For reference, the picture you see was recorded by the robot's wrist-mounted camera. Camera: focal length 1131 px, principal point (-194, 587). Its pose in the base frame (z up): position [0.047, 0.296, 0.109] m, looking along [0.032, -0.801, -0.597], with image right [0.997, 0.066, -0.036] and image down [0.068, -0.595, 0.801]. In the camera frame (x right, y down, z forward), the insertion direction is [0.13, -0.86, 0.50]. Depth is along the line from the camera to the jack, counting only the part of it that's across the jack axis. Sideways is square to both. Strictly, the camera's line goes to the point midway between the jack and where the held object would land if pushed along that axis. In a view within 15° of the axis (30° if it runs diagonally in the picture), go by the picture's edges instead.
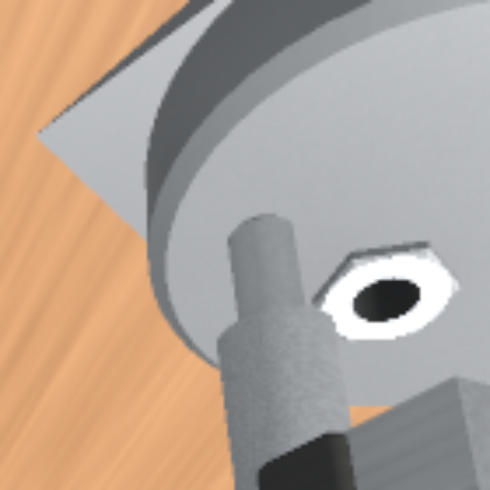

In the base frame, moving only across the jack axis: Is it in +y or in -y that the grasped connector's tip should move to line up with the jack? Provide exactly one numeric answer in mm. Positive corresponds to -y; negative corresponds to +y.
9
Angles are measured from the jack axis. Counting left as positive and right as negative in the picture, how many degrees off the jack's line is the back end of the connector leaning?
-1.5°
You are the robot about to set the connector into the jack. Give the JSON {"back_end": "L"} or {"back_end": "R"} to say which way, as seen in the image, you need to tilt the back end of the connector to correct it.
{"back_end": "L"}
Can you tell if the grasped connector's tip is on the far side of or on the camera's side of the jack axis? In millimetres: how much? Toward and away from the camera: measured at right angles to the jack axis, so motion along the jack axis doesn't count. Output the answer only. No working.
Camera's side, 16 mm
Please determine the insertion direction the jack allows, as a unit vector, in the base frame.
[0.09, 0.12, -0.99]
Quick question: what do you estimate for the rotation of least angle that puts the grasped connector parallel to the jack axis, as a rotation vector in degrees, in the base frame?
[-11, -8, -2]
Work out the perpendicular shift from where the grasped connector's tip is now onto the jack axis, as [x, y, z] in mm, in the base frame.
[16.5, -9.4, 0.4]
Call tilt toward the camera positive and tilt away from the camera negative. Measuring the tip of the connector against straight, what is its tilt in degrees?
+14.1°
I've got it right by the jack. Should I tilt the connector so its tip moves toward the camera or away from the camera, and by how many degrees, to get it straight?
Tip away from the camera, 14.1°
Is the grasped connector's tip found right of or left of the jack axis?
Left
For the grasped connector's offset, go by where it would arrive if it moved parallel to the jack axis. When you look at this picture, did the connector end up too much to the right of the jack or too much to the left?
left
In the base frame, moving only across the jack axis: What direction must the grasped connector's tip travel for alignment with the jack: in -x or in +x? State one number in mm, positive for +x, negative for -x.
17
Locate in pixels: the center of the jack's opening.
(386, 300)
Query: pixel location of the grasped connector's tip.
(259, 228)
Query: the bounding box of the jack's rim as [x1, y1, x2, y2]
[352, 277, 420, 322]
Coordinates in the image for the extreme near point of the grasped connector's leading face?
(256, 216)
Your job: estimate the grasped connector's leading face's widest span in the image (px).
47 px
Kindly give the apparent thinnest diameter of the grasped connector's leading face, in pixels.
24 px
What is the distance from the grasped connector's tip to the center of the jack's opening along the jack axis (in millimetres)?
4 mm
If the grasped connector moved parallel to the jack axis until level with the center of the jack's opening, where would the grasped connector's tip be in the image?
(256, 201)
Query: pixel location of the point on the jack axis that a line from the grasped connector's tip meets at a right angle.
(390, 326)
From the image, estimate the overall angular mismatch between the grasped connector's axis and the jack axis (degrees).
14.2 degrees
